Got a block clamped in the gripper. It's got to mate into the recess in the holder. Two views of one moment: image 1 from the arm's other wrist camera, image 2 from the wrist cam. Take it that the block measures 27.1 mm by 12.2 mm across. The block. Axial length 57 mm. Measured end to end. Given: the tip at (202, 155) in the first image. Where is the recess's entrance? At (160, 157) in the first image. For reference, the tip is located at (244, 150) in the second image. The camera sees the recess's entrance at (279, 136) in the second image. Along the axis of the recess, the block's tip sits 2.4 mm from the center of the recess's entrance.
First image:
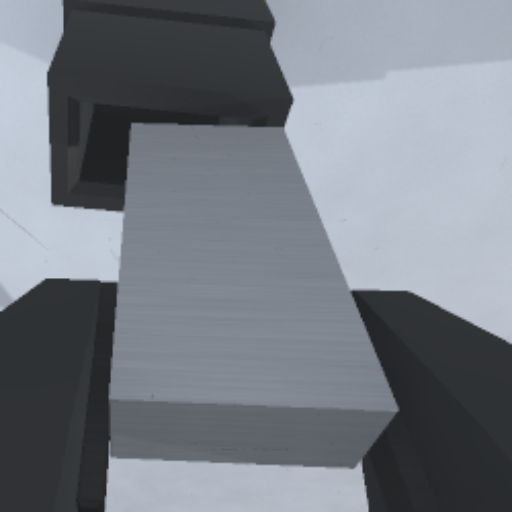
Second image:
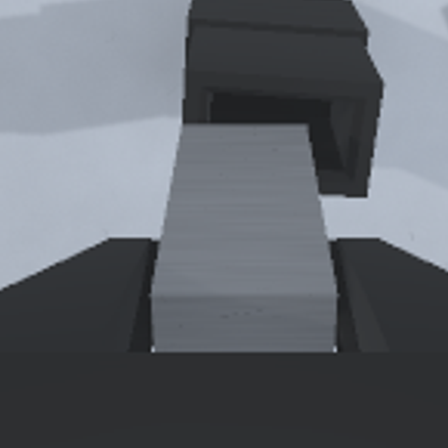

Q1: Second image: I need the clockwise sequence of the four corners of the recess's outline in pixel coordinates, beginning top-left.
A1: (209, 95), (356, 105), (346, 175), (204, 166)

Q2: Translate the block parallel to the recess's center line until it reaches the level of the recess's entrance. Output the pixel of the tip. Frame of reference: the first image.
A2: (202, 148)

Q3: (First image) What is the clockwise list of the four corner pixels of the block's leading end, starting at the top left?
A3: (131, 122), (283, 127), (268, 185), (130, 181)

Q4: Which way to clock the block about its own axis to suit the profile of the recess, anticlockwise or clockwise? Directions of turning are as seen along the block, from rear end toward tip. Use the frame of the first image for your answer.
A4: clockwise

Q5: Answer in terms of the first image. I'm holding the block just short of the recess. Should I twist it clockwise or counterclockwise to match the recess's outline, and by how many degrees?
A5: Clockwise, 4 degrees.

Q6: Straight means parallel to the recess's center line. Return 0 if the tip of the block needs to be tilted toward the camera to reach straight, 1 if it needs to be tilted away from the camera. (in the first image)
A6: 0

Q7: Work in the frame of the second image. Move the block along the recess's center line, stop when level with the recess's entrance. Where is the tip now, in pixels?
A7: (244, 145)

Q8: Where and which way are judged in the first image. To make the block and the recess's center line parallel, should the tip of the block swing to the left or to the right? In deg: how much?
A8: 0°

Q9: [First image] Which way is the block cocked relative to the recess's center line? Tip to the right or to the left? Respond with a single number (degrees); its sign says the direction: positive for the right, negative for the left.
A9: 0

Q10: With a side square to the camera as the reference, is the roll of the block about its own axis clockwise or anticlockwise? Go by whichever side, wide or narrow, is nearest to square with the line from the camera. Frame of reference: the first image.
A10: clockwise

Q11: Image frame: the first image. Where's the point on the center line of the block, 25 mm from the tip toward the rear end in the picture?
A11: (214, 240)

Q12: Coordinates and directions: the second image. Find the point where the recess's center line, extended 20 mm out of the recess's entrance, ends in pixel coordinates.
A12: (284, 179)

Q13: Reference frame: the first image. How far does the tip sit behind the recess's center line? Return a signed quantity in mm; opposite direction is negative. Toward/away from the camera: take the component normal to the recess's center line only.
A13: -1

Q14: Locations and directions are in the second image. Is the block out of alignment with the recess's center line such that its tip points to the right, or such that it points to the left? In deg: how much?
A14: 0°
